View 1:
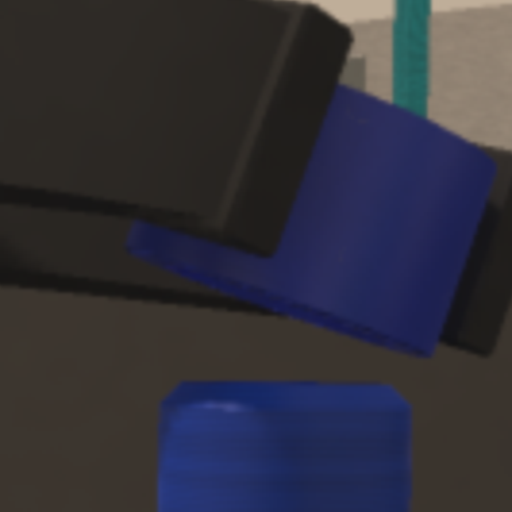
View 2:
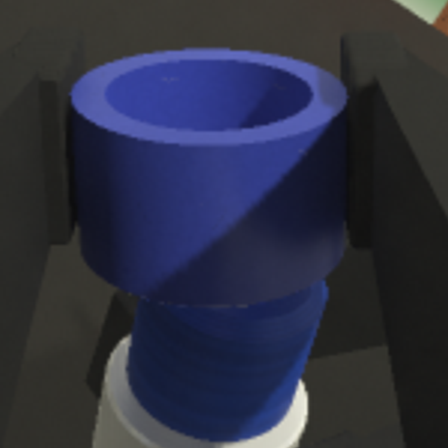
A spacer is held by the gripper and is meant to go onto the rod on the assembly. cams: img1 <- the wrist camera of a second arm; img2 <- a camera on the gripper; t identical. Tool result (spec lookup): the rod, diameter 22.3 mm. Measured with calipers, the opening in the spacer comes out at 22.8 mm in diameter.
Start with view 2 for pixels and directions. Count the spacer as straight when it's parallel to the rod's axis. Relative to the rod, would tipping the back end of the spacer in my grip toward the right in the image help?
Yes
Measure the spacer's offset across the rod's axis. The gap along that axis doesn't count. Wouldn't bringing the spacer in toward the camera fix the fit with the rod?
No
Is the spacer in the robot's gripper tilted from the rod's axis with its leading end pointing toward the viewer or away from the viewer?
Toward
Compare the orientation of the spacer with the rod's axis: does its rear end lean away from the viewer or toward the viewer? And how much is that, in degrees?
Away, 13°
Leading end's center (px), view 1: (277,305)
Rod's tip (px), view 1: (285,383)
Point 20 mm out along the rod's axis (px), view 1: (290,157)
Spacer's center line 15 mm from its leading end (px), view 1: (331,154)
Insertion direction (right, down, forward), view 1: [-0.01, 1.00, -0.05]
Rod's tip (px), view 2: (240,265)
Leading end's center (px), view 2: (212,242)
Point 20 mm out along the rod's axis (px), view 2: (274,139)
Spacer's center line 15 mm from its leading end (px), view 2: (209,123)
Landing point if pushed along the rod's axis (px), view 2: (201,285)
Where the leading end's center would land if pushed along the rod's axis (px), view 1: (275,381)
